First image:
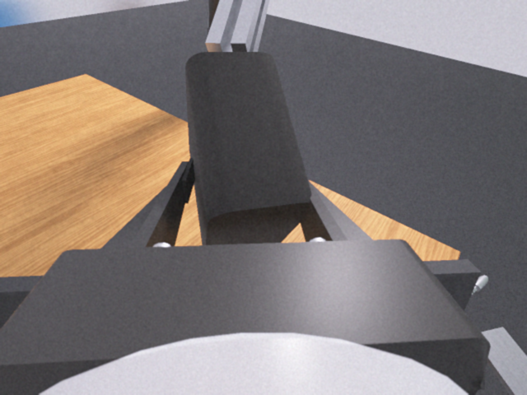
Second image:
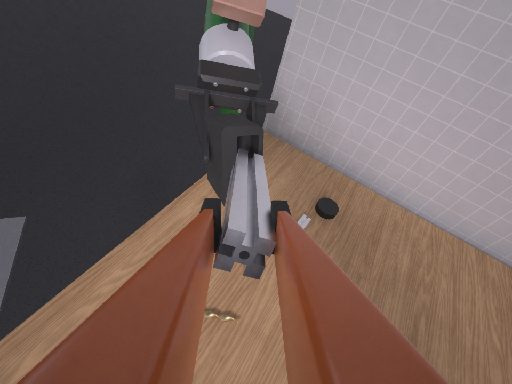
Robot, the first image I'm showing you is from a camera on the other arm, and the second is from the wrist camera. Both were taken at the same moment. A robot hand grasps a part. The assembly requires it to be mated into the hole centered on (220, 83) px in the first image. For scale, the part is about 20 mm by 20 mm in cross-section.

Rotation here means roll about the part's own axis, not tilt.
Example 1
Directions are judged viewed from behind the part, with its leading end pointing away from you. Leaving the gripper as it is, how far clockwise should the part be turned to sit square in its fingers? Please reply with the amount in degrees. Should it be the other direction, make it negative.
-17.3

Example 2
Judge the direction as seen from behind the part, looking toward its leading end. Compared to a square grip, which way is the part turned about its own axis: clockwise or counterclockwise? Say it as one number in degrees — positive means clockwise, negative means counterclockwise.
17.3

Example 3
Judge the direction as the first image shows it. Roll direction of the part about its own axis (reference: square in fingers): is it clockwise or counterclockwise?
Counterclockwise

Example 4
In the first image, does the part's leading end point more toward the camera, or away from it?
Toward

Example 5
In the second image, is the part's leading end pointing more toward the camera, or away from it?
Away

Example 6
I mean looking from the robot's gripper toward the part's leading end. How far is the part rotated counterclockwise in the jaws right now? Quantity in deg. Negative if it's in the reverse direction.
-17.3
